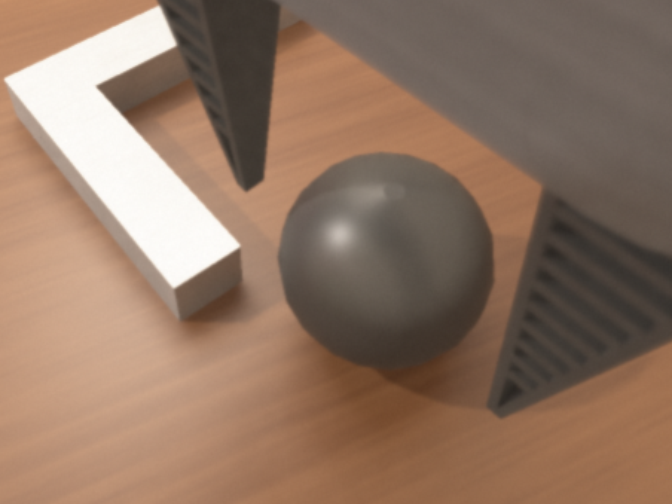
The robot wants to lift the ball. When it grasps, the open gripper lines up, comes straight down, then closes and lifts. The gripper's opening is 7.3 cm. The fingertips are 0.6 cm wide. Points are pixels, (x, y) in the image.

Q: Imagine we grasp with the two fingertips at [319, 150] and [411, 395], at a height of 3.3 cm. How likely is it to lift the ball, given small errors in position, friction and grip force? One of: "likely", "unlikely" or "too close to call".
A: too close to call
